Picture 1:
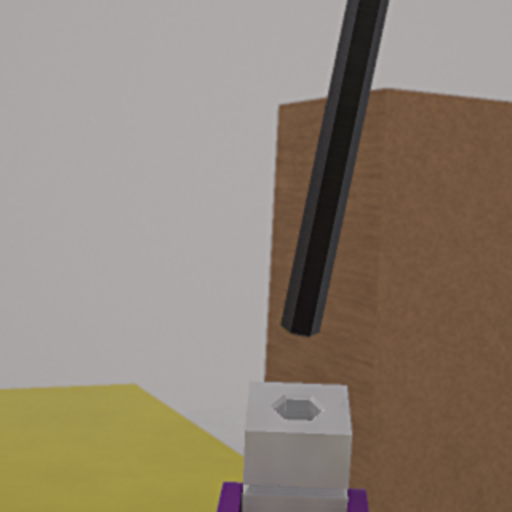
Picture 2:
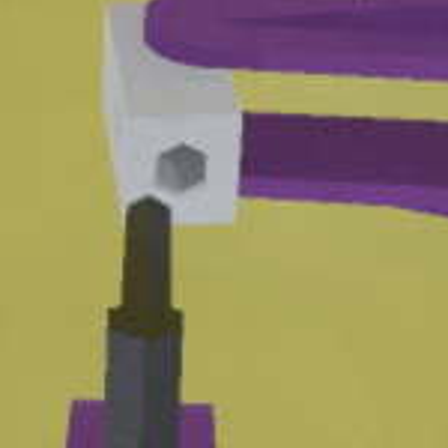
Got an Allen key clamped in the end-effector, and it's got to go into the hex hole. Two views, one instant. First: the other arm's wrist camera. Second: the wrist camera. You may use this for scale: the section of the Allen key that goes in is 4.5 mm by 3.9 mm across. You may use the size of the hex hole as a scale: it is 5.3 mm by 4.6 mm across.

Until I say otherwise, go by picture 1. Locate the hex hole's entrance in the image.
(298, 407)
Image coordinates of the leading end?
(299, 331)
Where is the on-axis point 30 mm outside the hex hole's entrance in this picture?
(311, 145)
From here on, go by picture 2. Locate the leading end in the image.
(148, 217)
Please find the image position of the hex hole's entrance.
(182, 170)
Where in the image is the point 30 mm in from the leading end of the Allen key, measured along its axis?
(142, 395)
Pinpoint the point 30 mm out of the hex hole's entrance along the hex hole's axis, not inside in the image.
(233, 383)
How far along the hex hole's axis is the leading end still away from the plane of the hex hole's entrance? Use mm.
7.3 mm
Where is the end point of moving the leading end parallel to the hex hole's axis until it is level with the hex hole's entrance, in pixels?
(140, 173)
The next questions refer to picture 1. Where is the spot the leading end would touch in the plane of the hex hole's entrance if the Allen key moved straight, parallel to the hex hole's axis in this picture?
(296, 389)
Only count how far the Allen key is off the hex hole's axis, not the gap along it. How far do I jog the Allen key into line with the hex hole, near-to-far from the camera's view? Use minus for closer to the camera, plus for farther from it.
-3.9 mm
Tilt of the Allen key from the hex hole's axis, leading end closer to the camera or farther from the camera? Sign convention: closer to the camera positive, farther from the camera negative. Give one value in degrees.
7.7
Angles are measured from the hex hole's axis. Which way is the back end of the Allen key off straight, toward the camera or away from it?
Away from the camera, by 7.7°.
